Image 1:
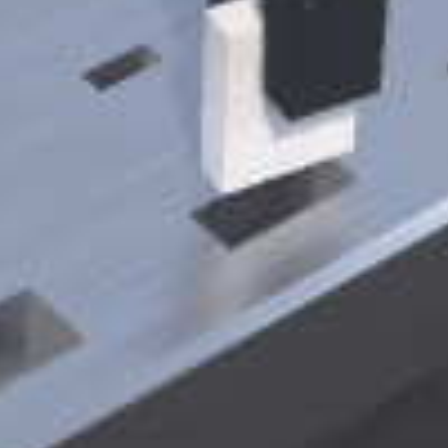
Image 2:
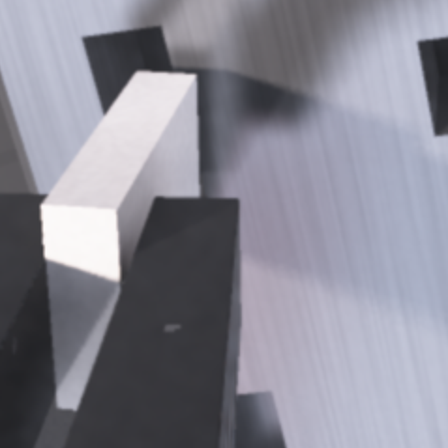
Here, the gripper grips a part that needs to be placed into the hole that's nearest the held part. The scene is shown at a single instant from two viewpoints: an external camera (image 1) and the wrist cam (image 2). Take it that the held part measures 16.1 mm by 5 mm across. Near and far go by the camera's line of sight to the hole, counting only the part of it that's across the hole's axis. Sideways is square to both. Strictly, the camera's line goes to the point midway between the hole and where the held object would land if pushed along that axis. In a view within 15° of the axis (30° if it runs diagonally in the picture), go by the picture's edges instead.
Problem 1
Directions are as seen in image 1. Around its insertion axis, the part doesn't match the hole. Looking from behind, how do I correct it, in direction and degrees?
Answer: Counter-clockwise by 11.6°
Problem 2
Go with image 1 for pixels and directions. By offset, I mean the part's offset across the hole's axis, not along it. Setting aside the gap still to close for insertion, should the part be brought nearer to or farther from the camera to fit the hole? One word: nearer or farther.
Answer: nearer
